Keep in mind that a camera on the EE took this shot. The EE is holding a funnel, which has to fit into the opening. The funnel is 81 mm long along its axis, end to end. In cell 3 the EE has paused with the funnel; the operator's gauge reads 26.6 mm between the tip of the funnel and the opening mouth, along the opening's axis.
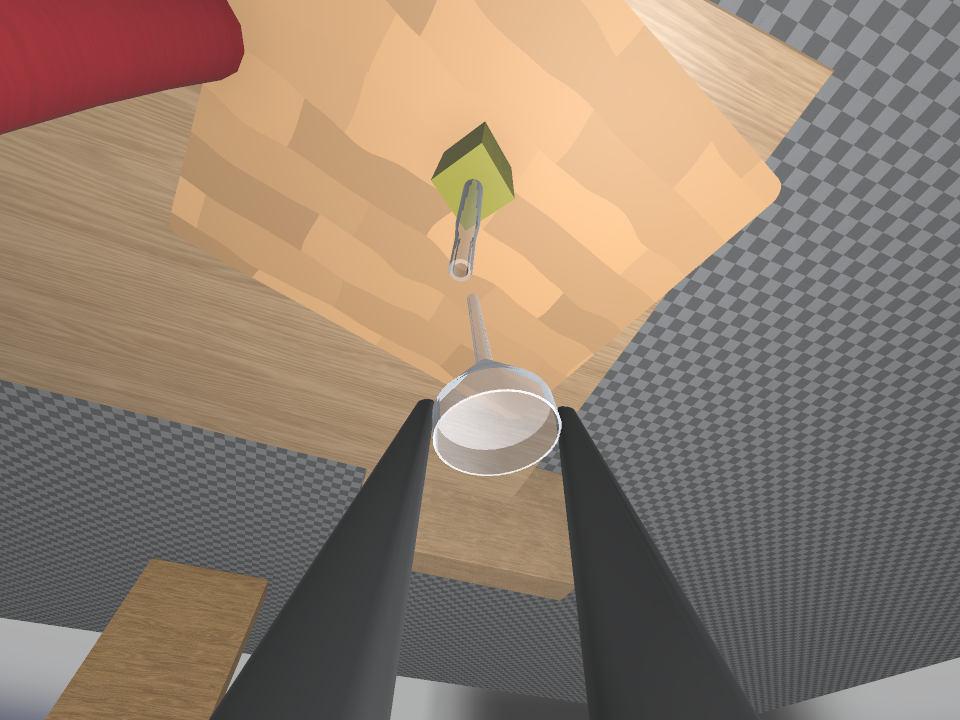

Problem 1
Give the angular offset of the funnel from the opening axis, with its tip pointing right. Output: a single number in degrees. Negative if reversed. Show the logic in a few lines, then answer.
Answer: Tip at (472, 298)
50 mm back along its center line: (485, 370)
If it were straight, that would be at (465, 369)
The difference has a component of 19.7 px right
At about 2.82 px/mm, that's 19.7 / 2.82 = 7.0 mm
Its rear end leans asin(7.0 / 50) = 8° that way, so its tip points left
Final answer: -8
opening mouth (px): (460, 270)
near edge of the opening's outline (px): (461, 263)
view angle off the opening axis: 26°
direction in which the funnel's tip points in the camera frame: [-0.11, -0.63, 0.77]
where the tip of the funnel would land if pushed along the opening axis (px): (475, 271)
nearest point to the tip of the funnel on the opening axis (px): (456, 296)
